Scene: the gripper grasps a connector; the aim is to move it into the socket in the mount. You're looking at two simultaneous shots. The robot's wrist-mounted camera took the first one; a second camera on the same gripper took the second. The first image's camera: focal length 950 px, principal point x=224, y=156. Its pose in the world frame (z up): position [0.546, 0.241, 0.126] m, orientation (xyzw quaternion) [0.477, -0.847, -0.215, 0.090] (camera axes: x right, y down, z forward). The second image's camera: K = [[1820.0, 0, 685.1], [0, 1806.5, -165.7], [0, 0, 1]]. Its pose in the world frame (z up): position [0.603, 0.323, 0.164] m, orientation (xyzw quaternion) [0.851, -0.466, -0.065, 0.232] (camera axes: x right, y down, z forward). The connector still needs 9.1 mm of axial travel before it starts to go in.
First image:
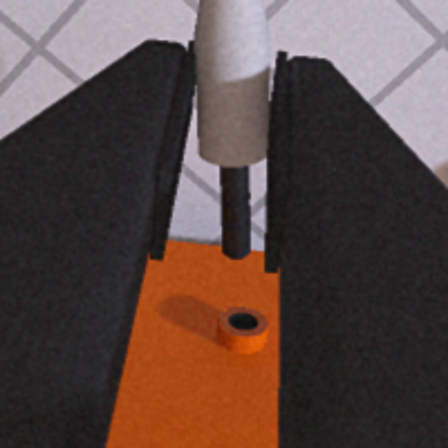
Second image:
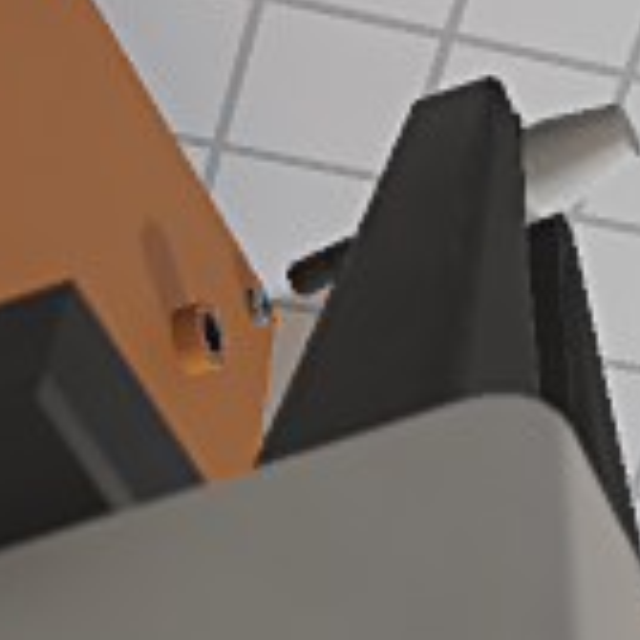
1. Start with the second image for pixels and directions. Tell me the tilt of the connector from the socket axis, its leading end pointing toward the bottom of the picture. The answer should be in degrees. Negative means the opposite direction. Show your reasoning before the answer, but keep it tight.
Leading end at x=293, y=281
30 mm back along its center line: x=580, y=151
If it were straight, that would be at x=596, y=181
The difference has a component of 33.3 px toward the top of the picture
At about 10.91 px/mm, that's 33.3 / 10.91 = 3.1 mm
Its back end leans asin(3.1 / 30) = 6° that way, so its leading end points toward the bottom of the picture
Answer: 6
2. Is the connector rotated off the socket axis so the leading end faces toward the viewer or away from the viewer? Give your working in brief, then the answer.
If it were straight, the connector would be seen about 71° from end-on
It's seen about 67° from end-on
Its back end leans 71 - 67 = 4° toward the viewer, so its leading end points away from the viewer
Answer: away
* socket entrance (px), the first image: x=243, y=321
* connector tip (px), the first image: x=236, y=254
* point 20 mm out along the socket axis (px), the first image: x=262, y=181
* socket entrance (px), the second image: x=211, y=332
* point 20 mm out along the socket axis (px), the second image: x=410, y=266
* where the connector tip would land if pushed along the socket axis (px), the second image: x=203, y=311
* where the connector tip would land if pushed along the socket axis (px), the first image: x=228, y=315
